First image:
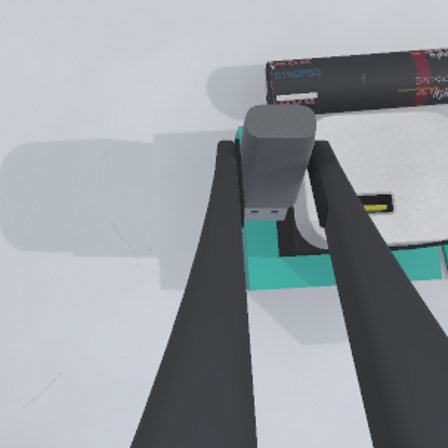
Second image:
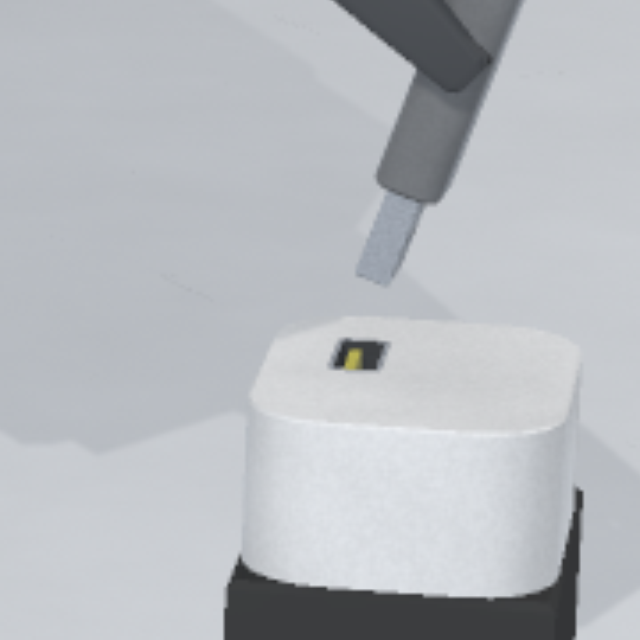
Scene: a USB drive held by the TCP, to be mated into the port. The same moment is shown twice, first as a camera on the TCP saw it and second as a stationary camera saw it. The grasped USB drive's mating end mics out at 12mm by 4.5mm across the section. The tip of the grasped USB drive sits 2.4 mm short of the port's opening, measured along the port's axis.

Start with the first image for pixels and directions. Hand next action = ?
Tilt the USB drive's back end 18 degrees toward the bottom of the picture, pivoting on its tip. Twist it 4 degrees anticlockwise, as seen from its back end. Shift the USB drive 30.8 mm to the right and 2.7 mm toward the top of the picture. Then push it straight in.
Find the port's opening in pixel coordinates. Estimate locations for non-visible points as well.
x=370, y=204
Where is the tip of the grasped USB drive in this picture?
x=262, y=212
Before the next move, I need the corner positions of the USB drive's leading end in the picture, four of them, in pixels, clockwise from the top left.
x=240, y=205, x=283, y=205, x=284, y=220, x=240, y=220
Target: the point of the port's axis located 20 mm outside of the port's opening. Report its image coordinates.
x=393, y=194
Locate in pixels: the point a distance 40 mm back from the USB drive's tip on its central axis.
x=277, y=137
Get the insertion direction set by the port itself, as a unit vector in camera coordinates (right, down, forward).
[-0.03, 0.19, 0.98]
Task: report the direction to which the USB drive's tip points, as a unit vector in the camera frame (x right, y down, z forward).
[0.00, 0.48, 0.88]
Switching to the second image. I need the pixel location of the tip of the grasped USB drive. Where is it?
x=377, y=270
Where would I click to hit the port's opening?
x=359, y=355
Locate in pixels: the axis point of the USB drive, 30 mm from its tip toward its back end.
x=463, y=53
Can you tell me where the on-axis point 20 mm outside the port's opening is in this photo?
x=366, y=195
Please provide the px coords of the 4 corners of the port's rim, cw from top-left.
x=343, y=339, x=386, y=342, x=375, y=371, x=332, y=368
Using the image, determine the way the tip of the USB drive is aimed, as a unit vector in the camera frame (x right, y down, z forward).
[-0.33, 0.89, 0.32]
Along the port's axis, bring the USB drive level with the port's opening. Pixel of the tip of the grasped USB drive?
x=377, y=288
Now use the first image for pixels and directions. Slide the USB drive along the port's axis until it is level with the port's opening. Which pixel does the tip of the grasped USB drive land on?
x=261, y=213
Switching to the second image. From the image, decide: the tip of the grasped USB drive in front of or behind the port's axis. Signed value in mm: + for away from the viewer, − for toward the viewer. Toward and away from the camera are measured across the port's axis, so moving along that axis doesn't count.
30.9
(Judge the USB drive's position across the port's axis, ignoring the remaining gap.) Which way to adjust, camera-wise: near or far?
Near.
